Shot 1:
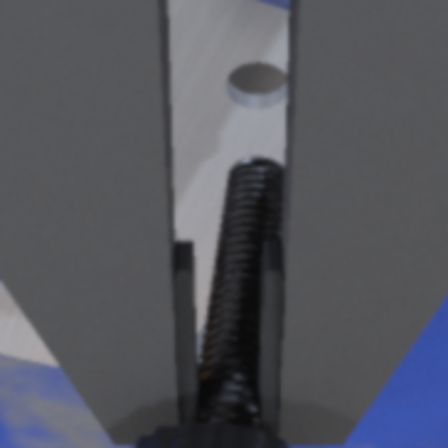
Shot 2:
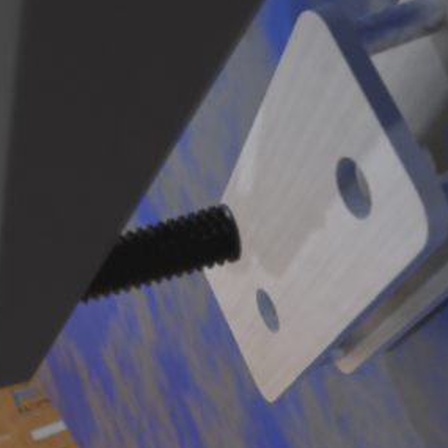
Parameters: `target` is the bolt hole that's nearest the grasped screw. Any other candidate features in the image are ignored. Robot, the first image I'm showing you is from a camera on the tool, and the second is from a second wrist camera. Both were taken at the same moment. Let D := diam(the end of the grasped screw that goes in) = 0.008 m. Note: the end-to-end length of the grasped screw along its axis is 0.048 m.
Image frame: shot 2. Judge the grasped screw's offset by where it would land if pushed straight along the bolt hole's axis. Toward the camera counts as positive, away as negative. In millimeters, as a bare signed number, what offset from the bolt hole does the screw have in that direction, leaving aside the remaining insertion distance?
0.6
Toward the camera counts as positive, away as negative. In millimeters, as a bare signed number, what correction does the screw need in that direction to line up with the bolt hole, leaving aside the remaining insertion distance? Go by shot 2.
-0.6
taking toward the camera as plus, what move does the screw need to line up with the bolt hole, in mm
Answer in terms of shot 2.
-0.6 mm
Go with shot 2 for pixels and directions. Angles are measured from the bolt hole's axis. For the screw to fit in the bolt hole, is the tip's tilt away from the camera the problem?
No
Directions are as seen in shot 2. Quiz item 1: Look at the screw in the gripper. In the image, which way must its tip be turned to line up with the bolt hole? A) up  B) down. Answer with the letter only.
A
